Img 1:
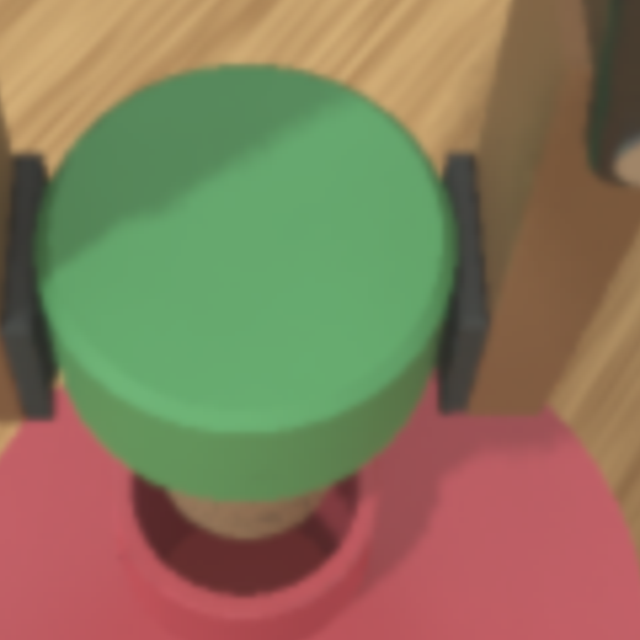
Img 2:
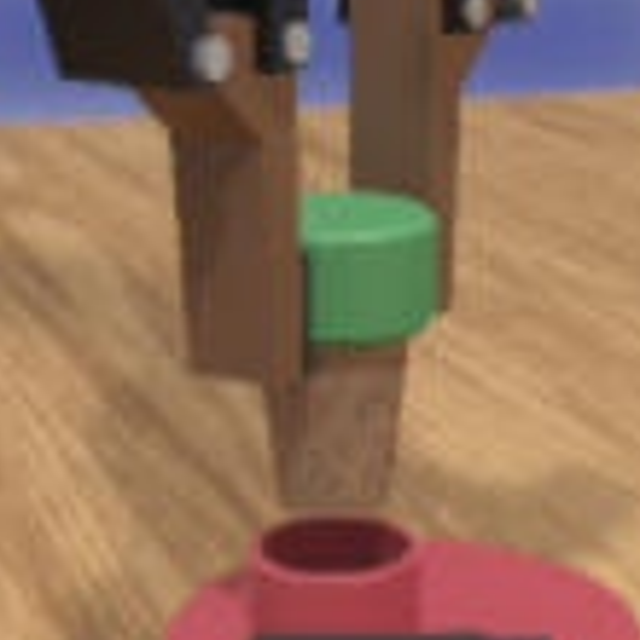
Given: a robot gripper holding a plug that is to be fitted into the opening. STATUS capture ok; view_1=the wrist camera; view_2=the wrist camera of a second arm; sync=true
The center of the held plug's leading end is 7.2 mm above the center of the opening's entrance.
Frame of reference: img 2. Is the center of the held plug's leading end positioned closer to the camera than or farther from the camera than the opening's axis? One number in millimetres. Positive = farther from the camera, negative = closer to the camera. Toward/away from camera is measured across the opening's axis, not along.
0.2
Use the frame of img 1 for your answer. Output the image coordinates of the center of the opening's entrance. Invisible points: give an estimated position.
[246, 482]
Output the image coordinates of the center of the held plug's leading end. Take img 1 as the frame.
[248, 452]
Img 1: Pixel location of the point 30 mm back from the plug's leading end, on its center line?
[247, 290]
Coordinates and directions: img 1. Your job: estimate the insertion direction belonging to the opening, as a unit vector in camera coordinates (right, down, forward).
[-0.07, 0.52, 0.85]
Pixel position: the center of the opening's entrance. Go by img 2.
[334, 545]
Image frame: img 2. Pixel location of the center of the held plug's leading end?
[334, 495]
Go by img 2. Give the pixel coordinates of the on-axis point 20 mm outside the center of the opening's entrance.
[333, 406]
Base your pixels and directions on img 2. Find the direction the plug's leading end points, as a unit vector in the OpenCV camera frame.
[-0.01, 0.93, 0.36]
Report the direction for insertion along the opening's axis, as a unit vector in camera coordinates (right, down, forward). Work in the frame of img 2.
[-0.01, 0.93, 0.36]
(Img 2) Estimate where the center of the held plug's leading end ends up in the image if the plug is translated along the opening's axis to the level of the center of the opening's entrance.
[335, 544]
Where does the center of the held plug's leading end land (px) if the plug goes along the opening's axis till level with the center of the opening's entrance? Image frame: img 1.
[248, 482]
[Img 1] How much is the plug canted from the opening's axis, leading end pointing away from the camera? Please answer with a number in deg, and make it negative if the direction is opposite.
-0.2
